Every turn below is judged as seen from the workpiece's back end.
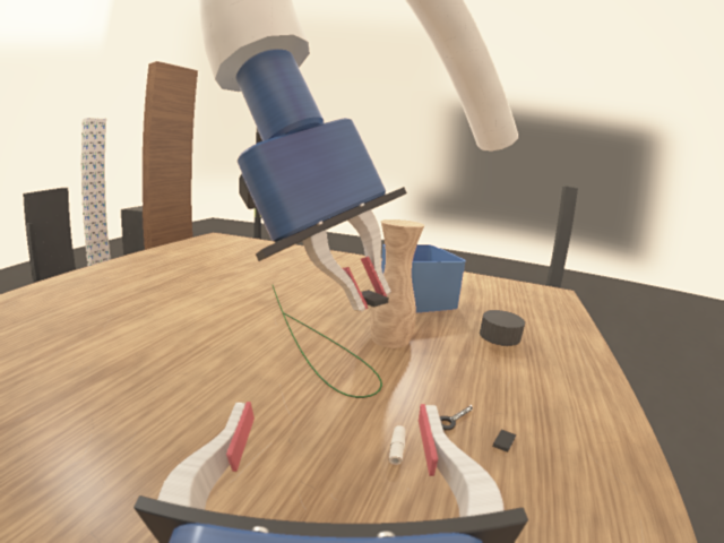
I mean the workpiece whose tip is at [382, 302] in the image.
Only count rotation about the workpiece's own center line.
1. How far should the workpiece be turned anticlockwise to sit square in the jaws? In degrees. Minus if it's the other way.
-19
